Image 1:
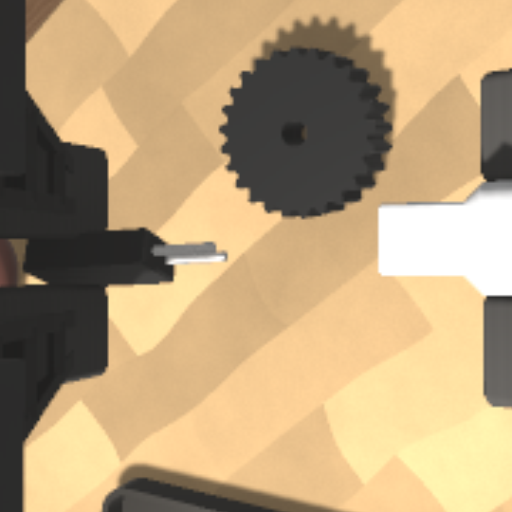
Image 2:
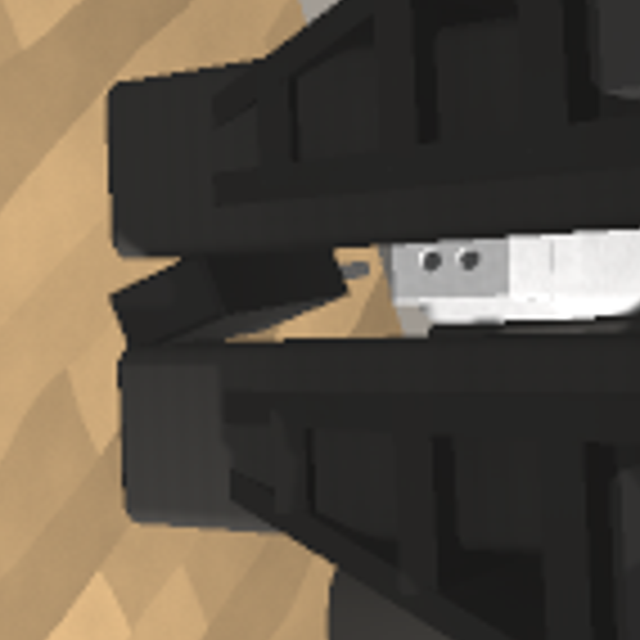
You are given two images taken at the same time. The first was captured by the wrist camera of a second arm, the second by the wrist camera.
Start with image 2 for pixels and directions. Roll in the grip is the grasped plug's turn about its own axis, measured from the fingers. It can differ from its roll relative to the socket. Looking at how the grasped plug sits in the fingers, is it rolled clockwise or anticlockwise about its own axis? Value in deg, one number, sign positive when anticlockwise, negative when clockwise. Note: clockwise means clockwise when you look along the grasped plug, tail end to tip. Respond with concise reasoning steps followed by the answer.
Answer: Across its tip, its midline runs from x=340, y=270 to x=346, y=284
Square in the fingers, that would run from x=343, y=269 to x=344, y=285
So it's rolled about 19° anticlockwise
Final answer: 19
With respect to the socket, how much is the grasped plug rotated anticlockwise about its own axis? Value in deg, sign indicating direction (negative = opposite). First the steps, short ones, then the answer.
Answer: Across its tip, its midline runs from x=340, y=270 to x=346, y=284
Matched to the socket, that would run from x=343, y=269 to x=344, y=285
So it's rolled about 20° anticlockwise
Final answer: 20
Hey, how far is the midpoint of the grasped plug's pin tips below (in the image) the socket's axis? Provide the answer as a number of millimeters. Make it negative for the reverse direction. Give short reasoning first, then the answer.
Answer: Tip at x=343, y=277, socket at x=449, y=259
Gap along the axis ≈ 16.4 mm
Pushed straight in, it lands at x=449, y=274
Its miss has a component of 14.7 px toward the bottom of the picture
Scale that way ≈ 14.6 px/mm
Offset = 14.7 / 14.6 = 1.0 mm
Final answer: 1.0
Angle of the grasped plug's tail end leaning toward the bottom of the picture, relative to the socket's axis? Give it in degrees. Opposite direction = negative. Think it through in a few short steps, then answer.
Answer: Tip at x=343, y=277
20 mm back along its center line: x=166, y=304
If it were straight, that would be at x=171, y=282
The difference has a component of 22.9 px toward the bottom of the picture
At about 19.43 px/mm, that's 22.9 / 19.43 = 1.2 mm
Its tail end leans asin(1.2 / 20) = 3° that way, so its tip points toward the top of the picture
Final answer: 3
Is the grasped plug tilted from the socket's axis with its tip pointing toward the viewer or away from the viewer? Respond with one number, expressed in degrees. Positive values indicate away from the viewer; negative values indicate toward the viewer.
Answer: -1
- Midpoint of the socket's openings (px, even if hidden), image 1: x=390, y=239
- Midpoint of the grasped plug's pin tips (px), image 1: x=219, y=251
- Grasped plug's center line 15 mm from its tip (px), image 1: x=85, y=261
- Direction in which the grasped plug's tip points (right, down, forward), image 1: [0.91, -0.07, -0.41]
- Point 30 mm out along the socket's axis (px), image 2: x=232, y=261
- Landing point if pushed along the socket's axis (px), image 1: x=390, y=251
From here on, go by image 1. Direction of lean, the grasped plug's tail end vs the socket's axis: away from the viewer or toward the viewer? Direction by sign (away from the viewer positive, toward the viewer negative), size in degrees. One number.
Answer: 1
